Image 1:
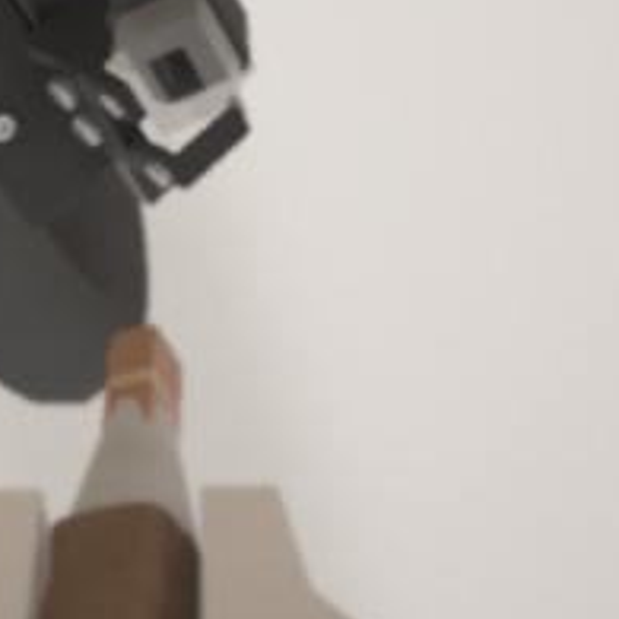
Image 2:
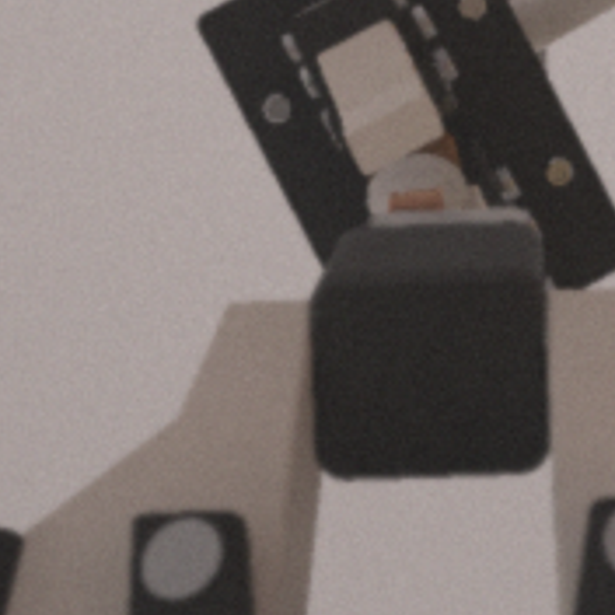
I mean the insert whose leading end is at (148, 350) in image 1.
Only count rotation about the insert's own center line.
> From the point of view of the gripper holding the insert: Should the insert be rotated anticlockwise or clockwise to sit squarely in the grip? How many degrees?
21.6° clockwise
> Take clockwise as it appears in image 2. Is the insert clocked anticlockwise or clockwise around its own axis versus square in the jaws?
clockwise
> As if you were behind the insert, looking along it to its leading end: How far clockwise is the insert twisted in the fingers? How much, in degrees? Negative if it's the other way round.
-21.6
